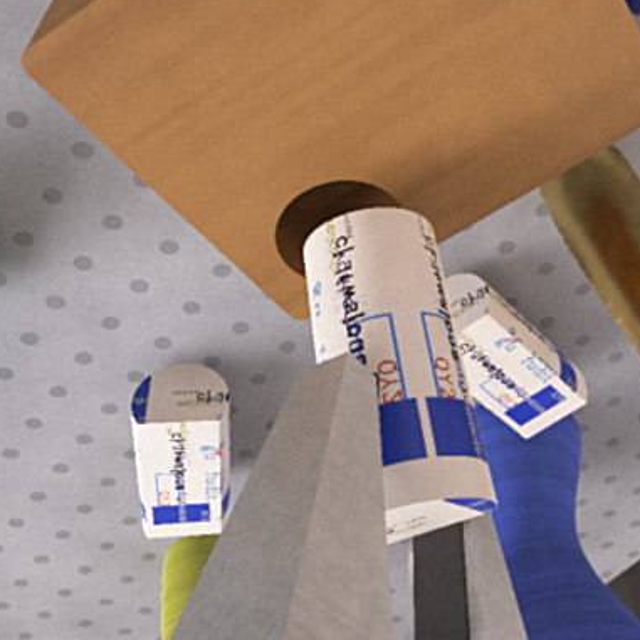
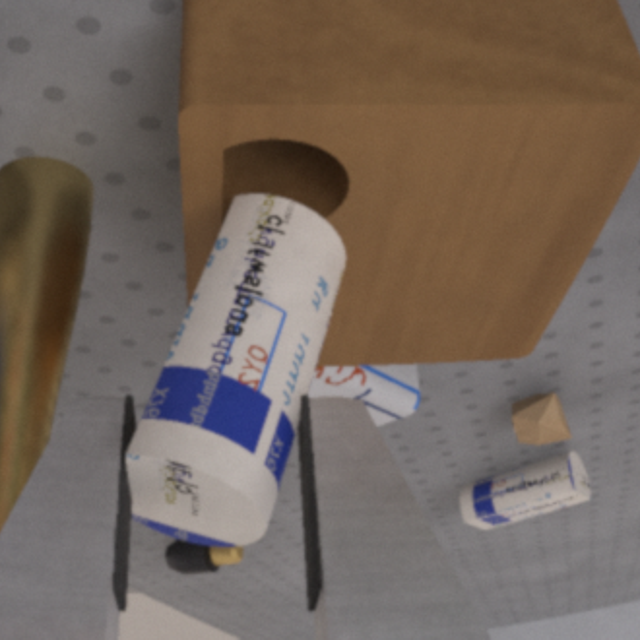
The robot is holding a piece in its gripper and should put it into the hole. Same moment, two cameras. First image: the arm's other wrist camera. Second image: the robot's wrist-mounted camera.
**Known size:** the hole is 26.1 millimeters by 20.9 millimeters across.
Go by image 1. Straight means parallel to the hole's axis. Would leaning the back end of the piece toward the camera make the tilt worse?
No
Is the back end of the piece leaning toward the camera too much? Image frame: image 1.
No
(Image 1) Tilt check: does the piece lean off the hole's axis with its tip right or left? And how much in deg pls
0.7° left
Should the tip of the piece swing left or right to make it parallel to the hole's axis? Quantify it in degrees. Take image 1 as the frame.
0.7° right
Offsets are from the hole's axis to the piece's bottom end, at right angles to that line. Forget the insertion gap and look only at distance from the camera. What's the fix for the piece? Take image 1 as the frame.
Move it away from the camera.
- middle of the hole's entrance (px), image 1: (342, 234)
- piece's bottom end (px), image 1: (369, 244)
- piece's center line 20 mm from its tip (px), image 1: (387, 345)
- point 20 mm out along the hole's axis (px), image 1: (351, 307)
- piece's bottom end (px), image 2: (273, 247)
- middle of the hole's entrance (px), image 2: (270, 189)
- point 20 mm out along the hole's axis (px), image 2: (274, 295)
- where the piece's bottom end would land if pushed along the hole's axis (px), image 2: (271, 209)
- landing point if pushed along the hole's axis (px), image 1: (364, 218)
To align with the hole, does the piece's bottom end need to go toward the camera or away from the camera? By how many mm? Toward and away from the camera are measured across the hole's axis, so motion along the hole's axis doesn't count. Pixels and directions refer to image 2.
5.7 mm toward
